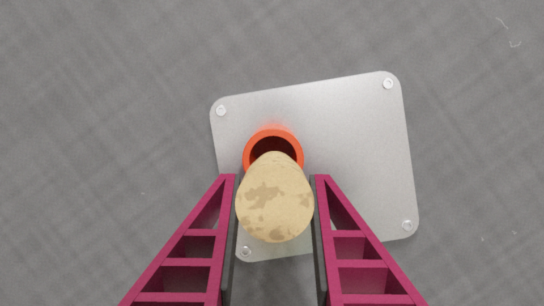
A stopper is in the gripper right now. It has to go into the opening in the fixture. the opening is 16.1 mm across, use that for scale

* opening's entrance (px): (273, 159)
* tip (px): (274, 172)
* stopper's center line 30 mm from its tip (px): (274, 195)
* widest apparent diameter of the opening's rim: 48 px
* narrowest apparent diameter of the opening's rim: 47 px
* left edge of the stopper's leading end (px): (253, 172)
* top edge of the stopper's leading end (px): (274, 151)
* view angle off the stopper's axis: 10°
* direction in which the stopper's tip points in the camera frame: [0.00, -0.13, 0.99]
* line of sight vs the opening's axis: 6°
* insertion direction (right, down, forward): [0.01, -0.10, 1.00]
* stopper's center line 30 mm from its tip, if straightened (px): (274, 190)
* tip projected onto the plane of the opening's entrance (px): (274, 161)
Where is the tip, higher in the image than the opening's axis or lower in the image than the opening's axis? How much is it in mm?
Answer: lower, 1 mm
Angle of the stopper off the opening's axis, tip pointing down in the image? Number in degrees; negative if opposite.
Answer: -2
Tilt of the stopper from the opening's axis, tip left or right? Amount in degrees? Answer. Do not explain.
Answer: 0°
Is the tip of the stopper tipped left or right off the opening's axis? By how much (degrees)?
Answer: 0°
